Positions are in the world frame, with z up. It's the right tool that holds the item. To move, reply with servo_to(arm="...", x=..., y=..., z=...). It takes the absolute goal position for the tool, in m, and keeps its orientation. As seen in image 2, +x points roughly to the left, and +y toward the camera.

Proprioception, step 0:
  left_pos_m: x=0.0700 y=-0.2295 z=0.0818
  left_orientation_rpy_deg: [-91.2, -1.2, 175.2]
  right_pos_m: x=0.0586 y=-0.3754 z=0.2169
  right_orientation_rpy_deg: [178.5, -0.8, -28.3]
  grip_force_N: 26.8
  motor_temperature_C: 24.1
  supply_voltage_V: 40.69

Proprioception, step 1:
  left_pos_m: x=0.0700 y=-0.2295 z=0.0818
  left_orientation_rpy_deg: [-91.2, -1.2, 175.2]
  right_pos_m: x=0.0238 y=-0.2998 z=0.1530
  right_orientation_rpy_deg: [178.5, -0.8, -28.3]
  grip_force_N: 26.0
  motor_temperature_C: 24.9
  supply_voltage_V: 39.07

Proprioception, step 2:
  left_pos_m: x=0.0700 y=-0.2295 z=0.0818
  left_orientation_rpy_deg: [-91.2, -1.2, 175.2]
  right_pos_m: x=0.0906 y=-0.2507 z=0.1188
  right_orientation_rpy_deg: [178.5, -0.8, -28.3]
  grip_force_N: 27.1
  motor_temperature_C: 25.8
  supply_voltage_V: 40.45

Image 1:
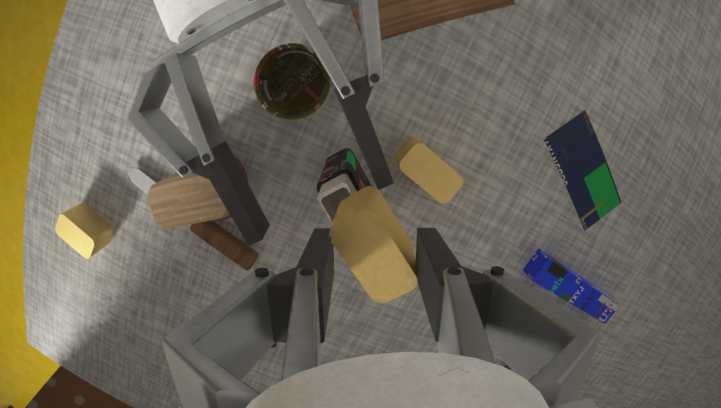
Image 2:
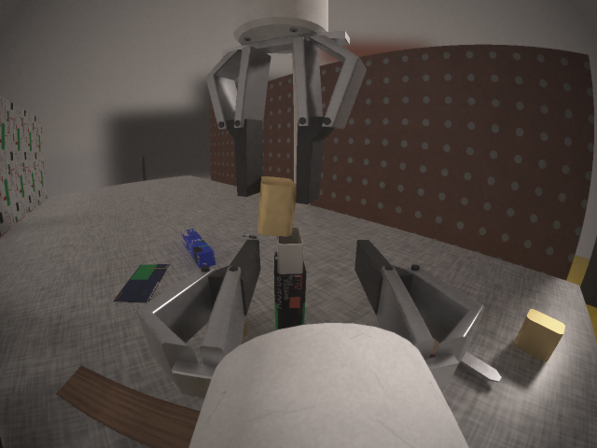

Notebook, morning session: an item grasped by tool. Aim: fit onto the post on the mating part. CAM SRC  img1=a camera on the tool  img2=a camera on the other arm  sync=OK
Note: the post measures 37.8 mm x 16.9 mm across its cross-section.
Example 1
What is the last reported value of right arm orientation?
[178.5, -0.8, -28.3]

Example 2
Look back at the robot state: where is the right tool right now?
x=0.0906 y=-0.2507 z=0.1188

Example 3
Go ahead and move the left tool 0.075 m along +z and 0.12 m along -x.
servo_to(arm="left", x=-0.0500, y=-0.2295, z=0.1568)
